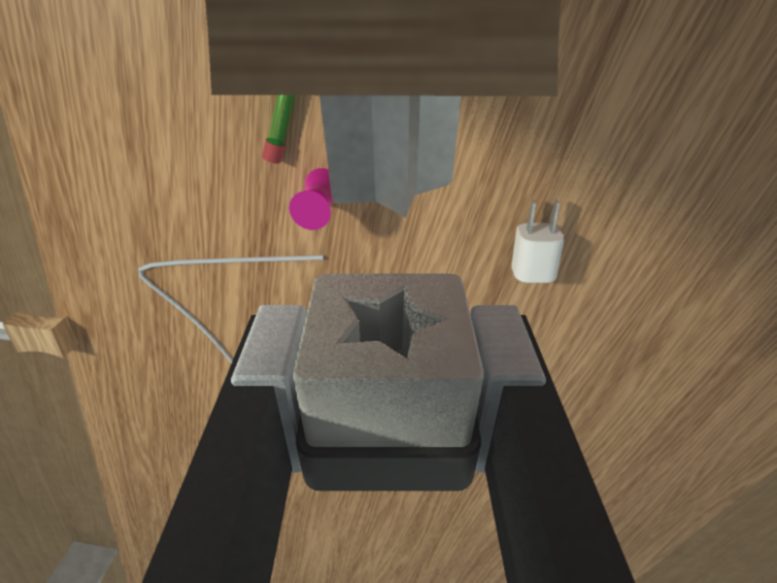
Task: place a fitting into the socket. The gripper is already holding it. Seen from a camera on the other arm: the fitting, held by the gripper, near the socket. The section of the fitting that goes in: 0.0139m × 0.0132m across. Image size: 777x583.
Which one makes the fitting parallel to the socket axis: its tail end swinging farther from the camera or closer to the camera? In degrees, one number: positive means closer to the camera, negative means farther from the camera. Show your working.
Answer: If it were straight, the fitting would be seen about 67° from end-on
It's seen about 59° from end-on
Its tail end leans 67 - 59 = 8° closer to the camera, so its tip points farther from the camera
Final answer: -8

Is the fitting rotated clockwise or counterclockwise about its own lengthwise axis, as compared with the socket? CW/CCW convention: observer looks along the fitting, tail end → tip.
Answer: Clockwise

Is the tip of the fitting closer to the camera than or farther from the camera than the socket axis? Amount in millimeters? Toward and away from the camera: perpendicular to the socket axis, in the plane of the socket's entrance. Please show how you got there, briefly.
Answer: Tip at [388, 184], socket at [388, 318]
Gap along the axis ≈ 20.4 mm
Pushed straight in, it lands at [388, 317]
Its miss has a component of 0.5 px farther from the camera
Scale that way ≈ 4.53 px/mm
Offset = 0.5 / 4.53 = 0.1 mm
Final answer: 0.1 mm farther

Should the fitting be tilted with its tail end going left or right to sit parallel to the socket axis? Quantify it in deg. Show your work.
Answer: Tip at [388, 184]
10 mm back along its center line: [387, 95]
If it were straight, that would be at [388, 91]
The difference has a component of 1.3 px left
At about 9.92 px/mm, that's 1.3 / 9.92 = 0.1 mm
Its tail end leans asin(0.1 / 10) = 1° that way, so its tip points right
Final answer: 1 deg right
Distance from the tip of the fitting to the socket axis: 0.1 mm
